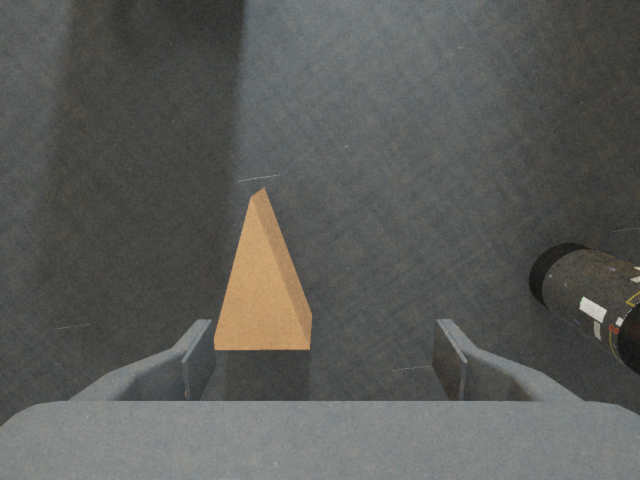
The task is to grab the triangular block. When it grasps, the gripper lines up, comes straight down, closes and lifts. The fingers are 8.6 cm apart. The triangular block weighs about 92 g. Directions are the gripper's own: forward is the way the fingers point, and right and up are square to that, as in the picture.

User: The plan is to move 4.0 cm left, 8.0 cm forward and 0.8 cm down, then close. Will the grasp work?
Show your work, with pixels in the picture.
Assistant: Open fingertips: [188, 284] and [328, 284]
Their height above the table: 1.6 cm
Way in: clear.
The fingers overlap it by 2.7 cm from their tips.
Width at the pads: 4.3 cm
Once gripped, the pads press on it about 20° from head-on.
Weight: about 92 g
Center of mass: [263, 287], 0.0 cm horizontally from the middle of where it's gripped
The pads can hold that.
Answer: Yes

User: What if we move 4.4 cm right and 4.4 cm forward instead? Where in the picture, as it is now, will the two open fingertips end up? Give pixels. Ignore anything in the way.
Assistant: [325, 296] and [494, 296]

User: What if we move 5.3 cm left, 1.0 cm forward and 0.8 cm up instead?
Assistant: [92, 313] and [299, 312]
